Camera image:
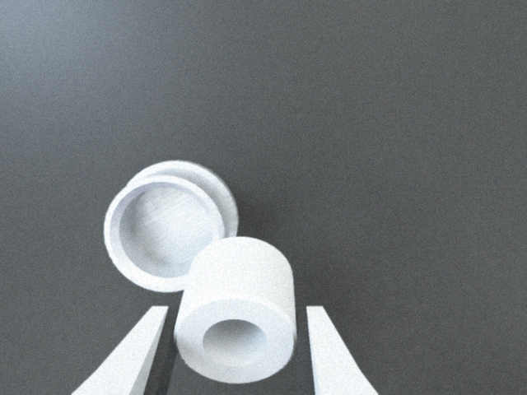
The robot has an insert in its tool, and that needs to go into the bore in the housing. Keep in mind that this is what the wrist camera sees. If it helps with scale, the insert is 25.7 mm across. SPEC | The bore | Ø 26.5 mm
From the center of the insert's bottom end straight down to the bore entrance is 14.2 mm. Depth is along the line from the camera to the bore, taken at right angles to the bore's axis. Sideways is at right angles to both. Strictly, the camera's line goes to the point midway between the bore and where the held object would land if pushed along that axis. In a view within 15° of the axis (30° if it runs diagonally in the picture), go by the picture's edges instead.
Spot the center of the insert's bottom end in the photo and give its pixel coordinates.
[241, 280]

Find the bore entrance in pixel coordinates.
[163, 235]

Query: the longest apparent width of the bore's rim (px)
96 px

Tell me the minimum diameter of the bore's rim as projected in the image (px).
90 px

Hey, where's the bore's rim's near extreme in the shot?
[185, 195]

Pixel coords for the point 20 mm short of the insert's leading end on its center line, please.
[235, 341]

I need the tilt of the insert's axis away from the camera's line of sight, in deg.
39°

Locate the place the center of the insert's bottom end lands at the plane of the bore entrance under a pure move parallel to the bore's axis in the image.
[245, 261]

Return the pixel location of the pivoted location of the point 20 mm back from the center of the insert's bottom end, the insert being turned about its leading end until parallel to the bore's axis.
[232, 317]

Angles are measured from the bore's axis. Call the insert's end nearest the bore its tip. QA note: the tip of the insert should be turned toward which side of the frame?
Right

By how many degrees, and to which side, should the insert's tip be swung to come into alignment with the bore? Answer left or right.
9 degrees, right

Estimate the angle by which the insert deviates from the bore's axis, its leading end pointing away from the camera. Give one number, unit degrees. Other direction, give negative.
-15

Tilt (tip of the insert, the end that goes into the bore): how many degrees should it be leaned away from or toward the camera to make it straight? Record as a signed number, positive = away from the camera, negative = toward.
15°

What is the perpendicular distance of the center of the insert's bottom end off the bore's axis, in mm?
23.7 mm
